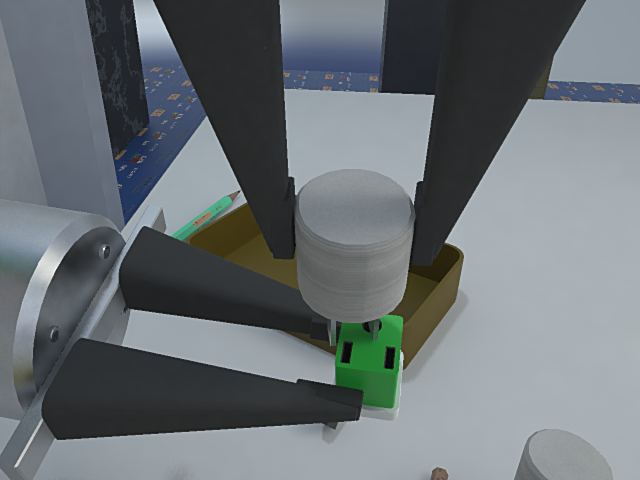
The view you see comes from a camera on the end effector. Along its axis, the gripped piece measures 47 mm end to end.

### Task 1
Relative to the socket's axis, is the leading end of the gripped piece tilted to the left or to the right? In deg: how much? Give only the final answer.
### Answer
1 degree left

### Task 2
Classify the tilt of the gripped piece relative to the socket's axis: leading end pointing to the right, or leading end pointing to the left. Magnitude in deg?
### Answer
1 degree left

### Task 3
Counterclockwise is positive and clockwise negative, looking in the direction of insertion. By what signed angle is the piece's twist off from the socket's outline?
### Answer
+18°

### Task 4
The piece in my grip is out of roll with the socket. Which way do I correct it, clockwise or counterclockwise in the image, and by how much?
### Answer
Clockwise, by 18°.

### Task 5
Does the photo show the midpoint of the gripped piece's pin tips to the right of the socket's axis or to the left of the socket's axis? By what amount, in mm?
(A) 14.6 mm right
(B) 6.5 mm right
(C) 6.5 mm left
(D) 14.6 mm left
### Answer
C

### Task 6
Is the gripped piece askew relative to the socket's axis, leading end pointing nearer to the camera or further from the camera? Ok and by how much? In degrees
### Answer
2 degrees nearer

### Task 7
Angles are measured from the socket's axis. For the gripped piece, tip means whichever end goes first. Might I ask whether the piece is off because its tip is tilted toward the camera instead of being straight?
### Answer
Yes

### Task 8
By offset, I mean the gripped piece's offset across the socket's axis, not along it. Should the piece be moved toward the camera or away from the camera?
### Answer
toward the camera

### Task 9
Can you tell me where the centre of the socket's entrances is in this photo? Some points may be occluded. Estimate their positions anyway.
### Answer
(369, 340)

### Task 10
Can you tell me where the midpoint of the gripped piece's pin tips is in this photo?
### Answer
(349, 322)

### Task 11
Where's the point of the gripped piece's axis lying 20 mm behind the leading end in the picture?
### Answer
(351, 277)

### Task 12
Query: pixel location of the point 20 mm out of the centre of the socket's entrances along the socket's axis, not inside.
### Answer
(372, 298)

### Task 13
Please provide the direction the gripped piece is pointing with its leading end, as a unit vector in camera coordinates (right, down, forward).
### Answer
[0.01, 0.73, 0.69]

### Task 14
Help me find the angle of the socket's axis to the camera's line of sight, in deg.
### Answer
35

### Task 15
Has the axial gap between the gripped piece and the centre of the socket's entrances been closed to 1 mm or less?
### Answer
Yes

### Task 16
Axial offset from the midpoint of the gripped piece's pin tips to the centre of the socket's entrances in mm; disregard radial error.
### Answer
0.4 mm

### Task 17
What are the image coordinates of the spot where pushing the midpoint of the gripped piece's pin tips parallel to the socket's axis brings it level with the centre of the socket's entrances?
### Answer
(349, 322)

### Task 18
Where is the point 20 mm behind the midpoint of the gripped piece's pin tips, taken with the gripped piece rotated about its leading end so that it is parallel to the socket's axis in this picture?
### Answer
(349, 279)
